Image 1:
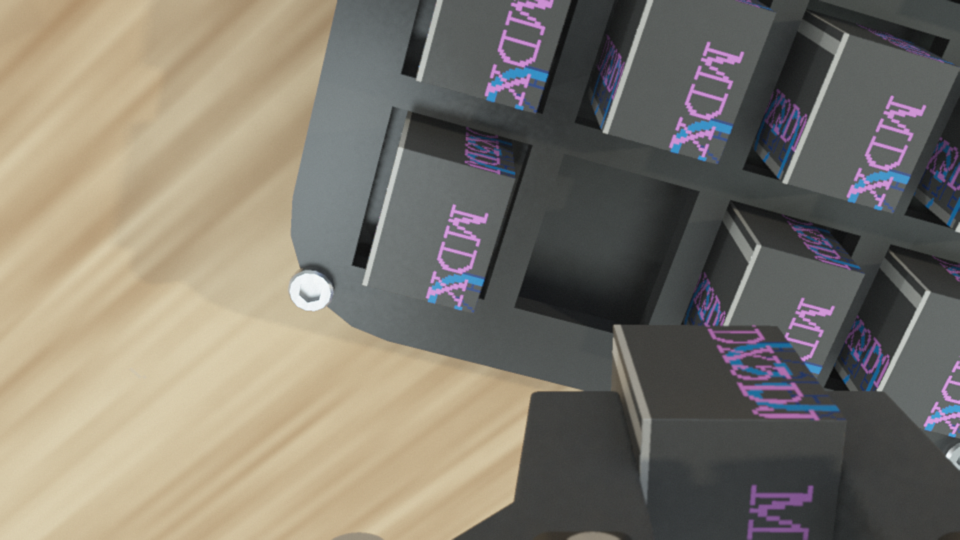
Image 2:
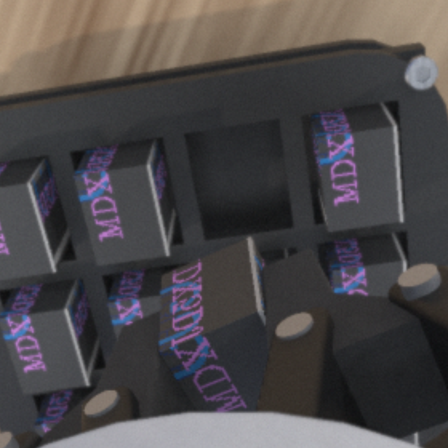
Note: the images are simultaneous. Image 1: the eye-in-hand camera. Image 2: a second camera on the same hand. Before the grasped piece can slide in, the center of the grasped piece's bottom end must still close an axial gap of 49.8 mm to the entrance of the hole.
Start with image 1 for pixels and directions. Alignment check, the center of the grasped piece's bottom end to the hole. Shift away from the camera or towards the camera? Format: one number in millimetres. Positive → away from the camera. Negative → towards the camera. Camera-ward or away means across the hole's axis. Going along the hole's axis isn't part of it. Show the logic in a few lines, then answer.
Image 1: leading end at [689, 420], hole at [604, 250]
Image 2: leading end at [232, 304], hole at [240, 182]
Let g be the gap along the axis, d the offset away from image 1's camera, and s the offset to the right in image 1
s ≈ 3.2 mm
In image 1 it looks 18.0 mm out along the axis: 0.39 g + 0.92 d - 0.03 s = 18.0
In image 2 it looks 19.2 mm out along the axis: 0.33 g - 0.69 d + 0.65 s = 19.2
Solving: g = 49.3 mm, d = -1.2 mm
Answer: +1.2
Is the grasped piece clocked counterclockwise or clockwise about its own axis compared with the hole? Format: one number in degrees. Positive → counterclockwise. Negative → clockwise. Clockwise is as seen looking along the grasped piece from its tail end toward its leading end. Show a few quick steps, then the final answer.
Across its leading end, its midline runs from [609, 420] to [768, 421]
Matched to the hole, that would run from [613, 400] to [763, 440]
So it's rolled about 16° counterclockwise
Answer: +16
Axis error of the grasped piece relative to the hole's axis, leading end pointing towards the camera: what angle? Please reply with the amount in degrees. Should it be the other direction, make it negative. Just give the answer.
-6
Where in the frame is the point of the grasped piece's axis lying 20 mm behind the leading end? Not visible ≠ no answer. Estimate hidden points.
[733, 530]
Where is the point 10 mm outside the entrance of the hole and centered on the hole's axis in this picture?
[613, 279]
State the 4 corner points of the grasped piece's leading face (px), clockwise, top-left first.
[613, 324], [777, 325], [760, 511], [606, 510]
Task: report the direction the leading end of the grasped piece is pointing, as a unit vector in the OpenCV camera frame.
[0.02, -0.29, 0.96]
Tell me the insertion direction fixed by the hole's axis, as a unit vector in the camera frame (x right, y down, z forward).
[0.00, -0.39, 0.92]
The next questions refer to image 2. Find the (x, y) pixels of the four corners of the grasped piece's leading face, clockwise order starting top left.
[161, 275], [251, 236], [300, 332], [216, 366]
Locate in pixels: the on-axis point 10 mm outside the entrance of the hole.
[240, 198]
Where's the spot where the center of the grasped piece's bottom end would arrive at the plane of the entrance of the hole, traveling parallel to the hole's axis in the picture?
[233, 196]
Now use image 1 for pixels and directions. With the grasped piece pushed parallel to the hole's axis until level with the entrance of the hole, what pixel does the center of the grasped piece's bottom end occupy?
[624, 235]
